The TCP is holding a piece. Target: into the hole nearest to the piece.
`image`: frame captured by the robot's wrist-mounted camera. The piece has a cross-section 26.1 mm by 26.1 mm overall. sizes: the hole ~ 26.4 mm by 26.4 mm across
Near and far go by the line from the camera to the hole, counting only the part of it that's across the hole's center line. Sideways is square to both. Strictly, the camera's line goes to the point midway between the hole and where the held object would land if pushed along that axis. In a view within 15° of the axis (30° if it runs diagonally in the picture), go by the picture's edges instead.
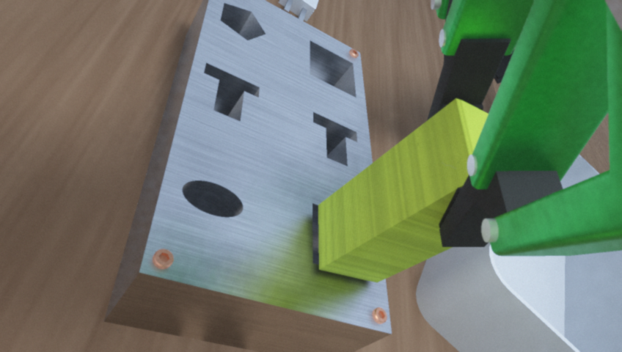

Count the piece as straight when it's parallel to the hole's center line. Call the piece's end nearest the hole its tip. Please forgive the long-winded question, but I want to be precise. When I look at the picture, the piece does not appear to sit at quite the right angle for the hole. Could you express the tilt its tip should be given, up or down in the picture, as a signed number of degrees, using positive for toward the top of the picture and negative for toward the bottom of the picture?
-4°

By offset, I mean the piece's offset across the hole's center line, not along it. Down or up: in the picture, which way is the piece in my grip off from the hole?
down

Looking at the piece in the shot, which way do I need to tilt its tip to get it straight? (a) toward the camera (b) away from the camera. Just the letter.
a

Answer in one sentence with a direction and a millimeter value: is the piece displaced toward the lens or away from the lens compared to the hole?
It is displaced 1.4 mm toward the lens.

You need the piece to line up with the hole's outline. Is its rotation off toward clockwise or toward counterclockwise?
It's off toward counterclockwise.

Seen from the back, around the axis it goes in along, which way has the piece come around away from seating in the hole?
Counterclockwise

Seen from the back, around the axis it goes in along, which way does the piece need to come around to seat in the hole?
Clockwise
